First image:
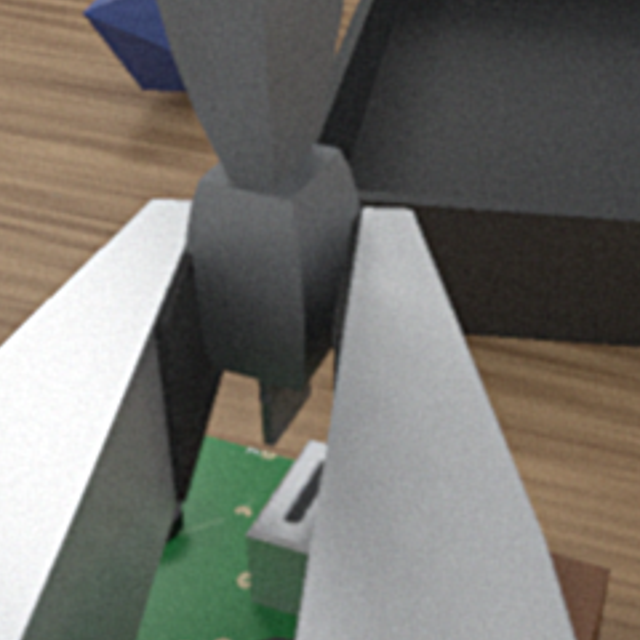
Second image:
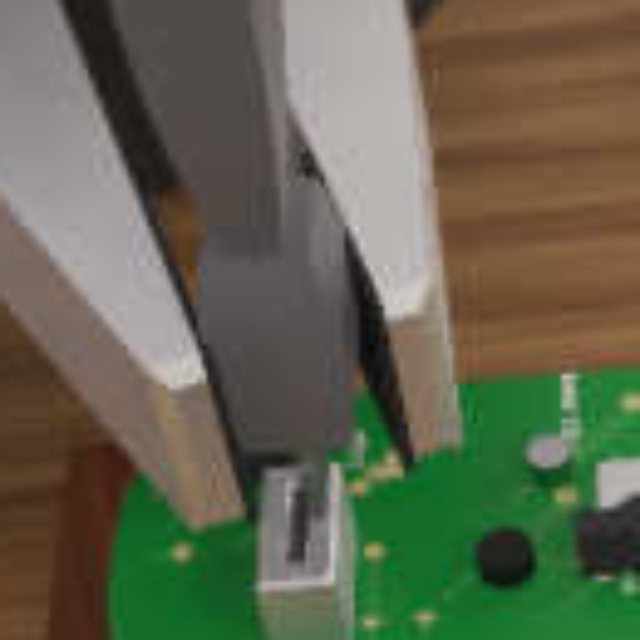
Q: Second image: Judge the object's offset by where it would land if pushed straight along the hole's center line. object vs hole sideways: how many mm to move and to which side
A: 2.2 mm, left
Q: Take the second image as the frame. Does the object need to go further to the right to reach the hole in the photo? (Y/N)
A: N
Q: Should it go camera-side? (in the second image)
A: No.
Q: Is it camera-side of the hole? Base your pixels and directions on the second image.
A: Yes.
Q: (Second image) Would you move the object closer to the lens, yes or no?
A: No
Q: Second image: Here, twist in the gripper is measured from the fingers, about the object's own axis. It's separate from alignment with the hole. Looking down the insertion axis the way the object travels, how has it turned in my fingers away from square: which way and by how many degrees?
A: Clockwise, 19 degrees
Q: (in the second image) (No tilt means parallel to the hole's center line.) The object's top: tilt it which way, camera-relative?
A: Toward the camera.
